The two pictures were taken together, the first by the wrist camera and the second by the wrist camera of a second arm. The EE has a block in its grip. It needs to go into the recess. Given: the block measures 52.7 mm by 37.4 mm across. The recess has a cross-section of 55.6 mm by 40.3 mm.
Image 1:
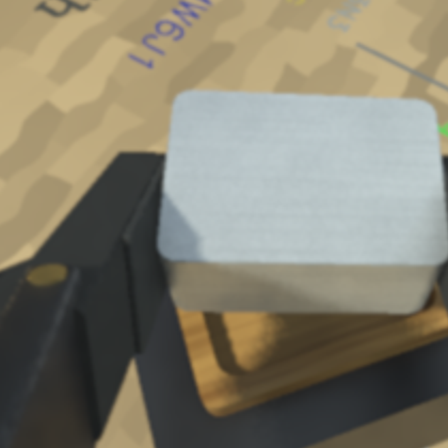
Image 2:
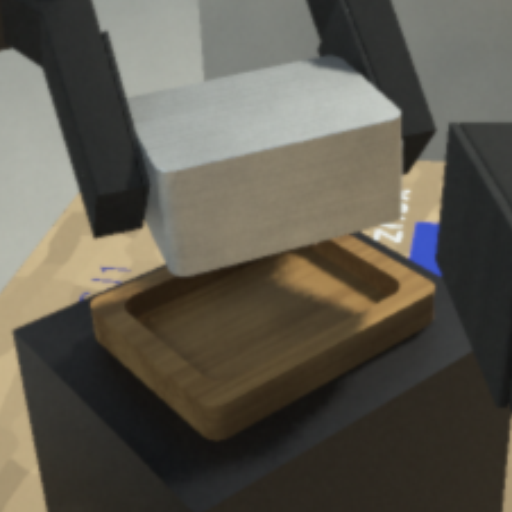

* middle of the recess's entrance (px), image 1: (309, 268)
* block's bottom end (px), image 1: (301, 232)
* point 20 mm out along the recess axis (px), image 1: (309, 233)
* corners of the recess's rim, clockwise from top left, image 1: (178, 231), (382, 171), (443, 305), (221, 382)
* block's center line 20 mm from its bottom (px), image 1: (306, 186)
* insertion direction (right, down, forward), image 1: [-0.07, 0.48, 0.88]
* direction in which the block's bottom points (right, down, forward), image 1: [-0.11, 0.49, 0.87]
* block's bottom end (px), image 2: (265, 207)
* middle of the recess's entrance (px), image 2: (263, 294)
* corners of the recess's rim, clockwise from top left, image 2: (115, 302), (299, 221), (409, 286), (217, 387)
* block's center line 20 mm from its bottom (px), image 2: (258, 128)
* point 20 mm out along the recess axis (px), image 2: (259, 220)
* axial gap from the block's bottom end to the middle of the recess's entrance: 22.5 mm
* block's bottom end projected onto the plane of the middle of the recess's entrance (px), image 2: (269, 290)
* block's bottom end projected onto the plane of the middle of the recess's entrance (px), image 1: (301, 271)
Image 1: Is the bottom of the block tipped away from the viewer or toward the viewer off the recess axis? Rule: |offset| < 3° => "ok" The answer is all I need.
ok
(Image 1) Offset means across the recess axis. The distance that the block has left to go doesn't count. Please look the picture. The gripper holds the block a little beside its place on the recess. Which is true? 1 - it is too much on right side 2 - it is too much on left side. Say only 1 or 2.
2
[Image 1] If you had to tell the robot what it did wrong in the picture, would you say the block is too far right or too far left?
I'd say it's too far left.
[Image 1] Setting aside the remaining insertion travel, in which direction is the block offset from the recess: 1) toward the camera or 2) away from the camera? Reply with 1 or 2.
1
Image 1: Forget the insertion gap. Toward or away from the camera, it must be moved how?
Away from the camera
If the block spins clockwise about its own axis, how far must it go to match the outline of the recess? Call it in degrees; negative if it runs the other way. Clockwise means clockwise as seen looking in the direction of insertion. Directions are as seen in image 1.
-18.7
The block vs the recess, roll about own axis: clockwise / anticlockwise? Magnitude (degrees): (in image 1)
clockwise, 18.7°
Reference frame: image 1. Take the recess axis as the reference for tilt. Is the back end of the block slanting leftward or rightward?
It slants rightward.
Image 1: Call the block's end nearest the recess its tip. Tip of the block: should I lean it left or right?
Right.
